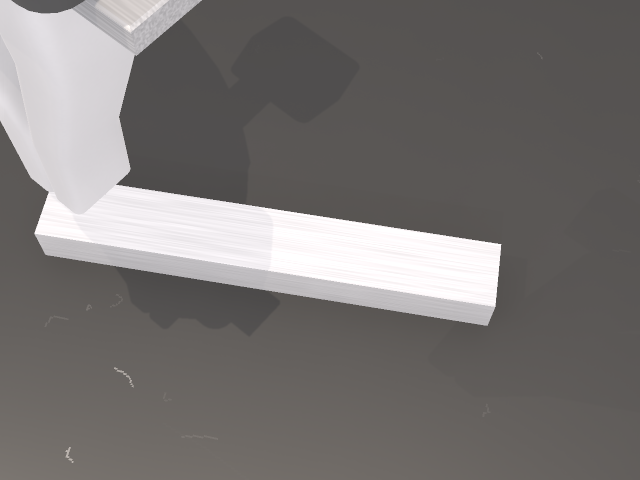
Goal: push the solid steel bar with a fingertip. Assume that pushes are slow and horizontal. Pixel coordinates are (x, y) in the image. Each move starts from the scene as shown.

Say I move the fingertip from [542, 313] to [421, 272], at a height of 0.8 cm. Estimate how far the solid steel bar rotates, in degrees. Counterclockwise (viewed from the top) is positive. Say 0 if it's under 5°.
0

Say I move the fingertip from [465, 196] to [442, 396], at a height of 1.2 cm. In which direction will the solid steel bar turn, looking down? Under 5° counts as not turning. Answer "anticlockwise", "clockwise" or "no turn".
clockwise

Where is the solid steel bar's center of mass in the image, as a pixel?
[268, 249]

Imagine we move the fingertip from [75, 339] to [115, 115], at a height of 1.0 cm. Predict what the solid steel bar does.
It slides, and turns clockwise by about 35° (seen from above).

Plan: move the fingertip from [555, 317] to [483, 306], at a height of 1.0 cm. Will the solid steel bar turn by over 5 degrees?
No.

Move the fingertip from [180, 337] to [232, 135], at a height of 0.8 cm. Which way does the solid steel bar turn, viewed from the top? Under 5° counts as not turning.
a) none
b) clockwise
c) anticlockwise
b
